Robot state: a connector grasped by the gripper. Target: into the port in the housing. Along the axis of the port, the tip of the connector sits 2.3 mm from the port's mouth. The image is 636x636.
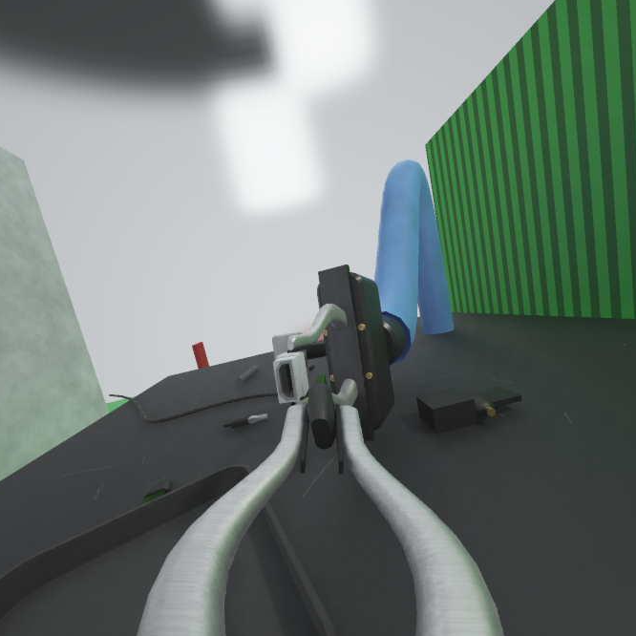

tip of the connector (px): (322, 389)
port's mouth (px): (285, 381)
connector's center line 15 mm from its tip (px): (322, 411)
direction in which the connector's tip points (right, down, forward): [0.02, -0.34, 0.94]
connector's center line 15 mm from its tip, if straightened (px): (319, 399)
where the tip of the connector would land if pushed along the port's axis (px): (323, 388)

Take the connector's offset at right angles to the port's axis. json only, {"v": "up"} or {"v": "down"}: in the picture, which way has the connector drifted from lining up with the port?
{"v": "down"}

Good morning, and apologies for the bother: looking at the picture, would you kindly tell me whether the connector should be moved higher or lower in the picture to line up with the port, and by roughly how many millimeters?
Higher, by 2.8 mm

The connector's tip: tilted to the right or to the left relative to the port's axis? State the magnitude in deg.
3° left

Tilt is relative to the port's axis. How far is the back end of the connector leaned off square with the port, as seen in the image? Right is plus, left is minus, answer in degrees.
3°

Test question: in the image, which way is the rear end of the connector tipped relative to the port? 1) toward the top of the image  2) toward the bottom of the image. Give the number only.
2

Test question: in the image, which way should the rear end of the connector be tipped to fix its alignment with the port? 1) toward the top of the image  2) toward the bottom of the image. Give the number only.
1
